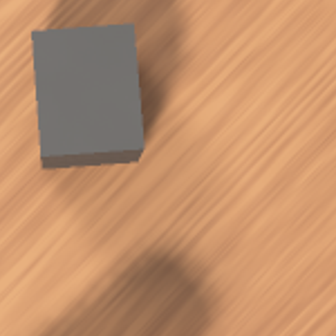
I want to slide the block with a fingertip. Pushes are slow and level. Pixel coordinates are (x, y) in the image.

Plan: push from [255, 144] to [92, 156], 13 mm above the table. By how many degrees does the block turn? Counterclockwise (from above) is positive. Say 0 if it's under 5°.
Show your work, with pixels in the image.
In the image, it goes mostly left.
The center of mass is at [86, 98].
The push's line passes below the center of mass.
Pushing left, below the center of mass, turns it clockwise.
Answer: -43
